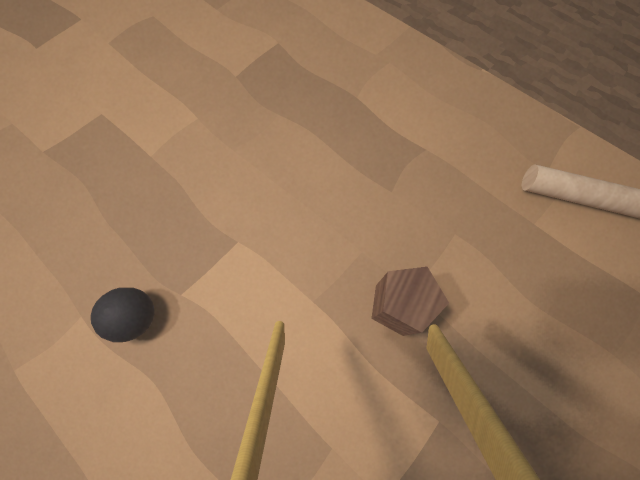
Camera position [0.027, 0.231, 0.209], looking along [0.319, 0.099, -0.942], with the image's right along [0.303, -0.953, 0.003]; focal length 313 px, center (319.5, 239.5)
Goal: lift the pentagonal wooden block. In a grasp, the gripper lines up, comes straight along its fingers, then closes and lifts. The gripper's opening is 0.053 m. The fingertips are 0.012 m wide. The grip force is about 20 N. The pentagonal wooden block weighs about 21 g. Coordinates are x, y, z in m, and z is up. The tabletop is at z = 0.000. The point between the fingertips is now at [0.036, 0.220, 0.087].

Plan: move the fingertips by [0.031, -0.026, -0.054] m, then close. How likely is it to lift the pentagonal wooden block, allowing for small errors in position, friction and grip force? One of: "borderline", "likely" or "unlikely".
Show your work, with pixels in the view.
Open fingertips: [357, 297] and [452, 299]
Their height above the table: 0.033 m
Way in: clear.
The fingers overlap it by 0.012 m from their tips.
Width at the pads: 0.035 m
Once gripped, the pads press on it head-on.
Weight: about 21 g
Center of mass: [404, 301]
The pads can hold that.
Answer: likely
